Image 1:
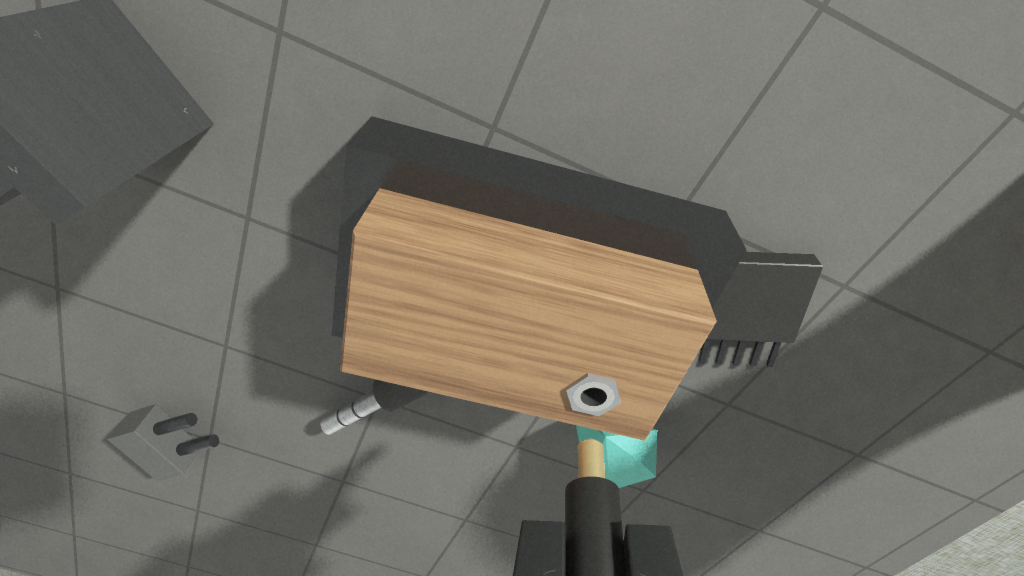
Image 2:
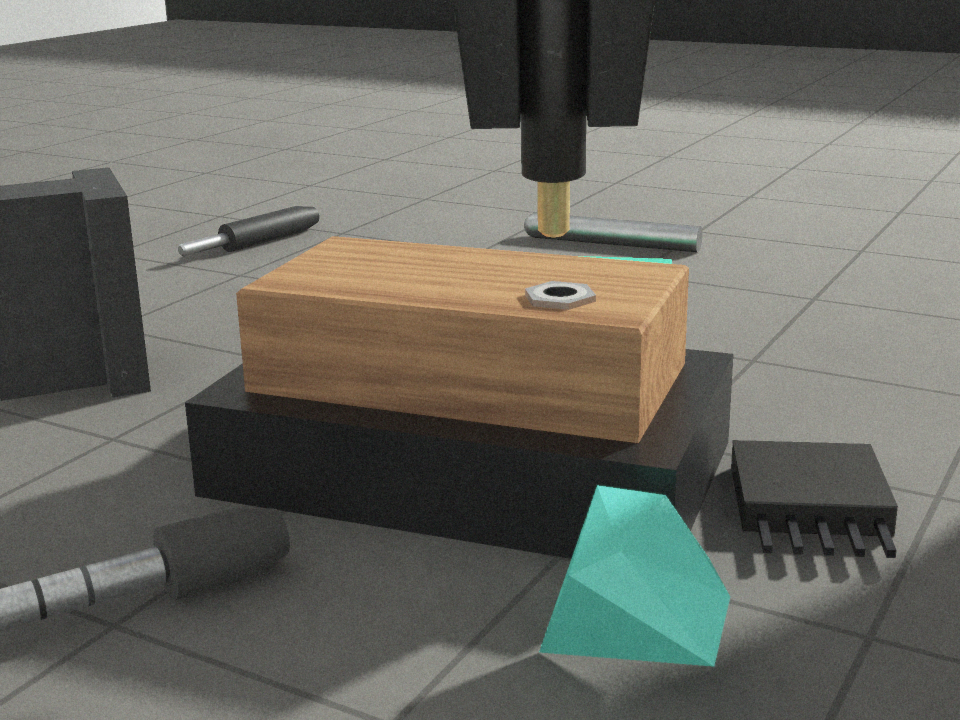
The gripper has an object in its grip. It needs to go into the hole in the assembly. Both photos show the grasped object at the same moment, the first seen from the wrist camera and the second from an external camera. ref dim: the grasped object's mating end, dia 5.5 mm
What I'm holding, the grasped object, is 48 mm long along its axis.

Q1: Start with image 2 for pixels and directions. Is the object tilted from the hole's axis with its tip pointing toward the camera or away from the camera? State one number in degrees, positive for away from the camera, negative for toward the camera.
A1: 6

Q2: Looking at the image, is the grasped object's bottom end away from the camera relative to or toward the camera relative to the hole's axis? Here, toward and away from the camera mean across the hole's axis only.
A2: Toward

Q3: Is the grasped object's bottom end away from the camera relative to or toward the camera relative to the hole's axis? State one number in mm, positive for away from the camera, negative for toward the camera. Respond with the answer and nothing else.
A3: -2.6

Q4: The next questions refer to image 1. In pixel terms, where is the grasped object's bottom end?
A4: (590, 443)

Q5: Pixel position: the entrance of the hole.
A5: (593, 396)

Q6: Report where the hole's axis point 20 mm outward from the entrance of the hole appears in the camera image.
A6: (598, 469)

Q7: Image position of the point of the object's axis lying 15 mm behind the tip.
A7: (592, 509)

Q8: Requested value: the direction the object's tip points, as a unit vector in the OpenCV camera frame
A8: [0.07, -0.65, 0.75]

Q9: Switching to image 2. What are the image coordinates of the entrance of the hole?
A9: (560, 291)

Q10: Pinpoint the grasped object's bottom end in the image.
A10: (553, 233)

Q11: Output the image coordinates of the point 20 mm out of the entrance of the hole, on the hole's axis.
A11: (560, 181)

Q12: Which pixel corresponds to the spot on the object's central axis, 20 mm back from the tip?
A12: (553, 120)

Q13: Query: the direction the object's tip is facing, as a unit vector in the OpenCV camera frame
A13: [0.03, 0.89, 0.46]

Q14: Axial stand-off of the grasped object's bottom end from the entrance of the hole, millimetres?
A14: 11.5 mm

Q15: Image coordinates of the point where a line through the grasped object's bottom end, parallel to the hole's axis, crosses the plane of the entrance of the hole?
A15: (553, 296)

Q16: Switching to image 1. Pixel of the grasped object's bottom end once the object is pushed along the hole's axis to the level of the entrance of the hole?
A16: (588, 404)
